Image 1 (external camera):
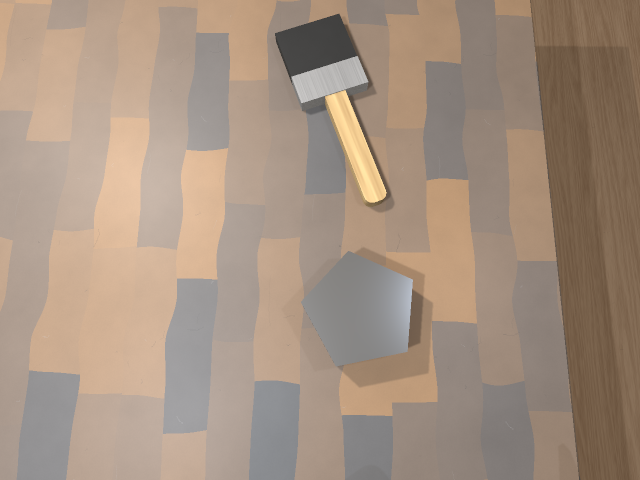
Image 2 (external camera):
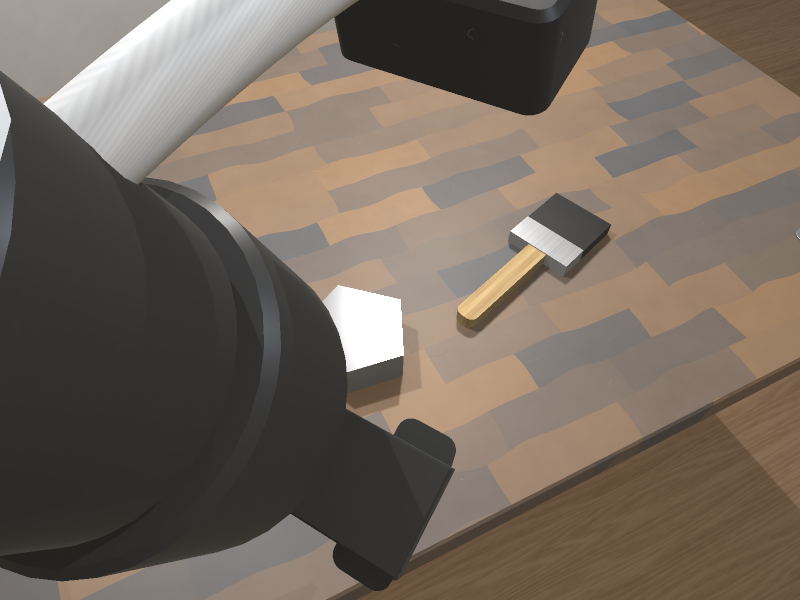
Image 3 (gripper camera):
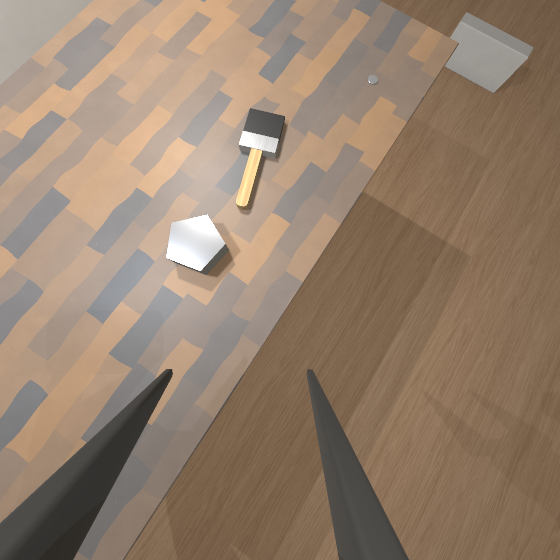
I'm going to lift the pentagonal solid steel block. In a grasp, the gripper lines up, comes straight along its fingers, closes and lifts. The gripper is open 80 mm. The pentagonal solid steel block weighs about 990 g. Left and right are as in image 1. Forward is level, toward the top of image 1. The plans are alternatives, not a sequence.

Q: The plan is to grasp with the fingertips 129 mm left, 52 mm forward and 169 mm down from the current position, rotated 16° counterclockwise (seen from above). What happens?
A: It slips out as the fingers close.

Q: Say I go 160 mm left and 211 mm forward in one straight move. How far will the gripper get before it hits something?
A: All the way

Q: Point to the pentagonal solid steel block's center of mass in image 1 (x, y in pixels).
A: (359, 310)
